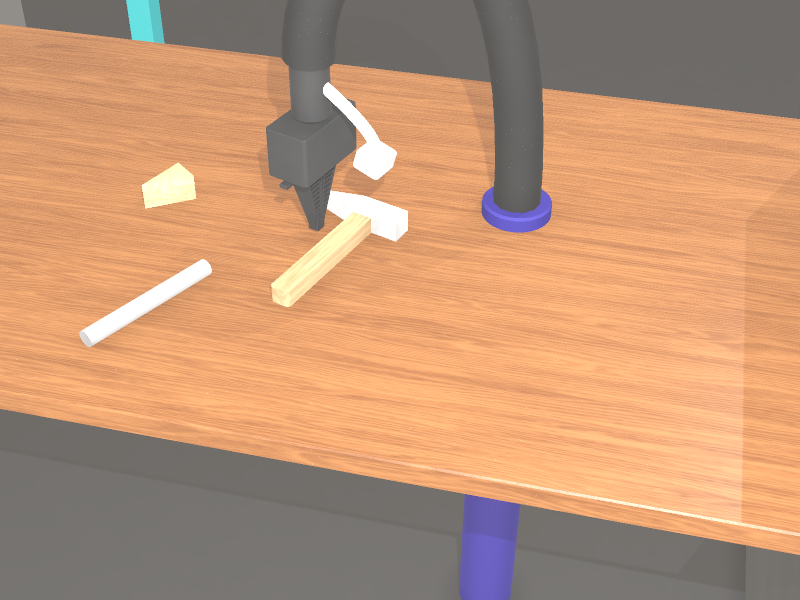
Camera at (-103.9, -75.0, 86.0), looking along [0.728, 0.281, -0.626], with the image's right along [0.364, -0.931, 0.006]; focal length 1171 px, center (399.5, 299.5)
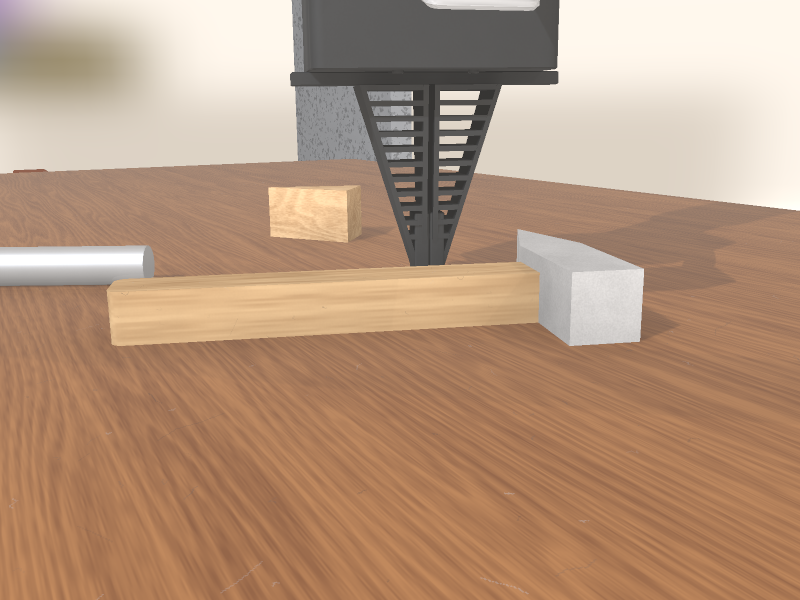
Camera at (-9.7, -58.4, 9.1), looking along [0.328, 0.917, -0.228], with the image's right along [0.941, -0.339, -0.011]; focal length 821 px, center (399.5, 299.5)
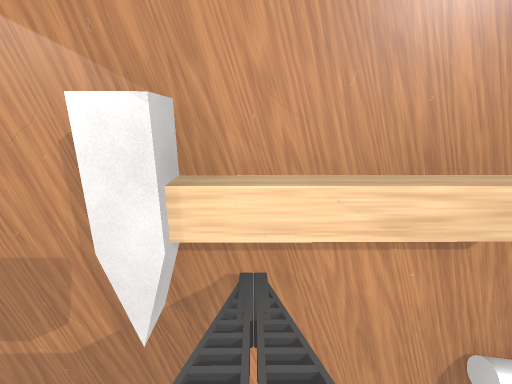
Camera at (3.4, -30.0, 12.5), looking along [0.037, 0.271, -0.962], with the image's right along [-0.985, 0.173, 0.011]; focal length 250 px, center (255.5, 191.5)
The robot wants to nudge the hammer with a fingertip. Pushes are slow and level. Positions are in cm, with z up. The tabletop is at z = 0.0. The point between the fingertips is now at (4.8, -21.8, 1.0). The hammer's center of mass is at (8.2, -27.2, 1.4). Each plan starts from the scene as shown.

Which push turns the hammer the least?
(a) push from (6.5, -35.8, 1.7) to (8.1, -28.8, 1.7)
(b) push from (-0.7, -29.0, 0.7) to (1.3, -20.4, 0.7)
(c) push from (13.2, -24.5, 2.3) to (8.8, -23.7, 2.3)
(a)

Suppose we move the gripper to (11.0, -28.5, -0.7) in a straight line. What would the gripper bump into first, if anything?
The hammer

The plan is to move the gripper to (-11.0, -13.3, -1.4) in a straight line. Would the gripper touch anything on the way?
Yes.
